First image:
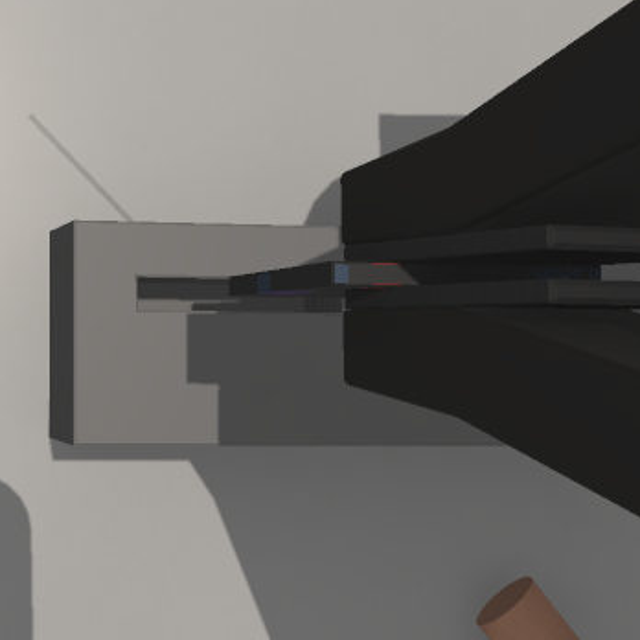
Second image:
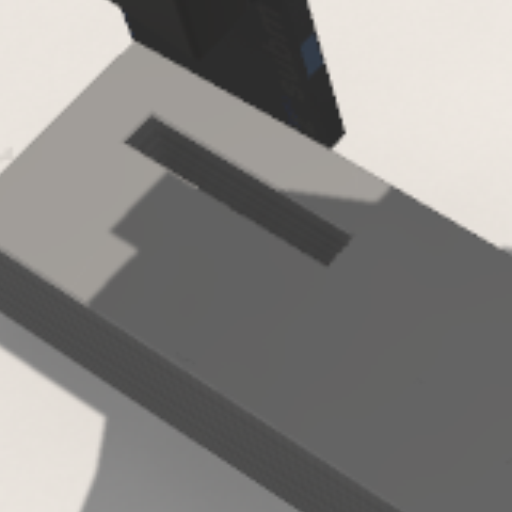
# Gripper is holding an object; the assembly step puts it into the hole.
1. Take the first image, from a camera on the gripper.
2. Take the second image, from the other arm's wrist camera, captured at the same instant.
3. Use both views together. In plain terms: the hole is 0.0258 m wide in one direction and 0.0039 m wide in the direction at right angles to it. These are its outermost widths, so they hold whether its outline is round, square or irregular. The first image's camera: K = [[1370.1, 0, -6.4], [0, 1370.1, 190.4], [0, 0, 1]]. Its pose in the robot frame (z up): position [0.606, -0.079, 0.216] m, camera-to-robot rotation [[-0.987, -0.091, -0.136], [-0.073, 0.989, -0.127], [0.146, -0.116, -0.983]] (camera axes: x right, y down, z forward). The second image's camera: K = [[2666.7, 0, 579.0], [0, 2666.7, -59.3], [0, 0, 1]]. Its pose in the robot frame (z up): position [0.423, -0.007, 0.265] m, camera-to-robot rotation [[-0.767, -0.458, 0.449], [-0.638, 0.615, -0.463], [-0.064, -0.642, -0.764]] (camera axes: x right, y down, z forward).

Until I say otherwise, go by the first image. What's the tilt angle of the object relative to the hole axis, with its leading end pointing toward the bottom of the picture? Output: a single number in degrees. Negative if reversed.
-0.4
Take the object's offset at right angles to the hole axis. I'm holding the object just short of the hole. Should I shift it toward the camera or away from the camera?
I should shift it toward the camera.
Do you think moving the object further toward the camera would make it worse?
No
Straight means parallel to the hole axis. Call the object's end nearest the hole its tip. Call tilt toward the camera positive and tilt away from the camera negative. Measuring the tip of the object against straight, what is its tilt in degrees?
-2.5°
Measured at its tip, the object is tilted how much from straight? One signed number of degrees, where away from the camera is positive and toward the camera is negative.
+2.5°
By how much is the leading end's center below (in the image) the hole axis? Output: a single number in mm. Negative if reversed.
0.5
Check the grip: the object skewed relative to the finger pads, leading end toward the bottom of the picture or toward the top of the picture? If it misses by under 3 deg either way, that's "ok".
ok
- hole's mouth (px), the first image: [241, 295]
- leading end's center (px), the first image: [336, 288]
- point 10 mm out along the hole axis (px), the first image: [269, 291]
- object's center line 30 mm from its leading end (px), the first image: [458, 276]
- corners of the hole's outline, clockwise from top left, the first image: [138, 276], [342, 280], [343, 312], [138, 309]
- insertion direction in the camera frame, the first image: [-0.15, 0.12, 0.98]
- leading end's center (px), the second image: [237, 86]
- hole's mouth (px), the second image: [236, 187]
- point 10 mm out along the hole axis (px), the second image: [218, 125]
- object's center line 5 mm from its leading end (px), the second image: [225, 52]
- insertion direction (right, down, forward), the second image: [0.06, 0.64, 0.76]
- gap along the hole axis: 19.2 mm
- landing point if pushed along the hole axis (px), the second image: [269, 207]
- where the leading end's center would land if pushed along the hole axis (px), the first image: [275, 295]
